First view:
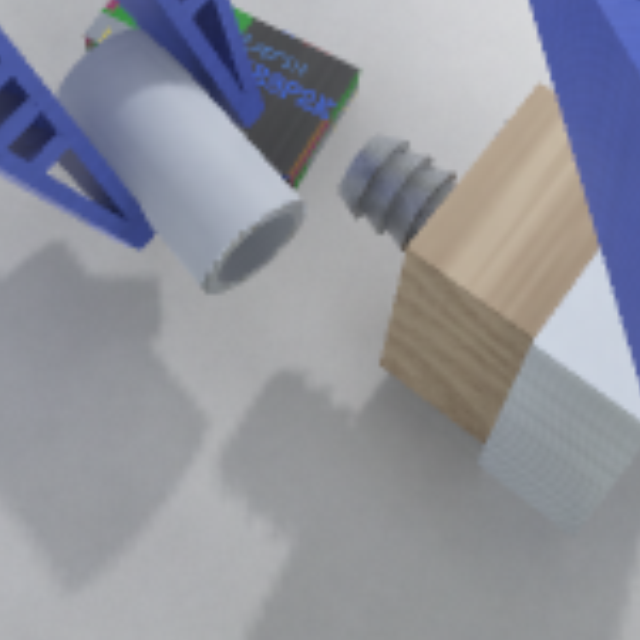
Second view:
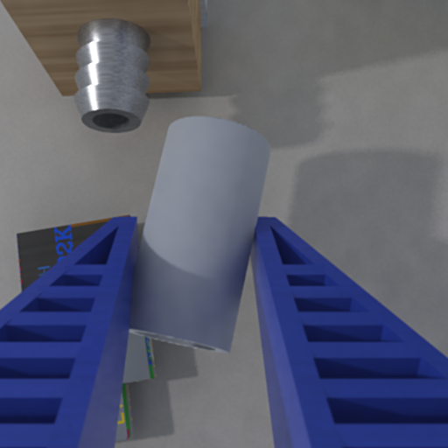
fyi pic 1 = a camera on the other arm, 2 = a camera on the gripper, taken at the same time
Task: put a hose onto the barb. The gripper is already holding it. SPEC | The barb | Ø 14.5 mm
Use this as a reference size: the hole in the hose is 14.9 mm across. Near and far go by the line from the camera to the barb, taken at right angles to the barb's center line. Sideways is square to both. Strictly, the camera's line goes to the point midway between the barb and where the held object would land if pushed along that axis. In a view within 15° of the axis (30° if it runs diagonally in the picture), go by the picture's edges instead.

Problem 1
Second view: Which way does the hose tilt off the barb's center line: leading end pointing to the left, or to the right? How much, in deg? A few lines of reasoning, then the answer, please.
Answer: Leading end at (219, 140)
30 mm back along its center line: (185, 294)
If it were straight, that would be at (221, 298)
The difference has a component of 35.9 px to the left
At about 5.59 px/mm, that's 35.9 / 5.59 = 6.4 mm
Its back end leans asin(6.4 / 30) = 12° that way, so its leading end points to the right
=> 12 deg right
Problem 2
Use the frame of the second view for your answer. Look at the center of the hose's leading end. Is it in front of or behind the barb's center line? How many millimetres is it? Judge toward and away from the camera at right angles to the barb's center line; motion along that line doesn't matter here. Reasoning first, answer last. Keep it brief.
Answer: The second view: leading end at (219, 140), barb at (111, 121)
The first view: leading end at (256, 248), barb at (360, 164)
Let g be the gap along the axis, d the offset away from the second view's camera, and s the offset to the right in the second view
s ≈ 20.5 mm
In the second view it looks 2.2 mm out along the axis: 0.92 g + 0.4 d - 0.04 s = 2.2
In the first view it looks 5.6 mm out along the axis: 0.97 g - 0.22 d + 0.07 s = 5.6
Solving: g = 3.9 mm, d = -1.5 mm
=> 1.5 mm in front
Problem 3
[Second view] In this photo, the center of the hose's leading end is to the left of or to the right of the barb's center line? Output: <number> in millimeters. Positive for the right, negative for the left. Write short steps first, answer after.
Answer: Leading end at (219, 140), barb at (111, 121)
Gap along the axis ≈ 3.9 mm
Pushed straight on, it lands at (219, 120)
Its miss has a component of 108.0 px to the right
Scale that way ≈ 5.26 px/mm
Offset = 108.0 / 5.26 = 20.5 mm
=> 20.5
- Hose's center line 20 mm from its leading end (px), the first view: (175, 154)
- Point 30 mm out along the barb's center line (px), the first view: (210, 60)
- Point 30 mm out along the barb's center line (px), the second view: (106, 276)
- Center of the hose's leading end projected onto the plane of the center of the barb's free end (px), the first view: (277, 264)
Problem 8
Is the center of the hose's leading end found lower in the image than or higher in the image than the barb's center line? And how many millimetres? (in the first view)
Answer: 19.4 mm lower
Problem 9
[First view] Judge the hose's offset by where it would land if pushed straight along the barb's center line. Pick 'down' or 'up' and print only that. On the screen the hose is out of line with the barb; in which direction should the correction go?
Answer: up
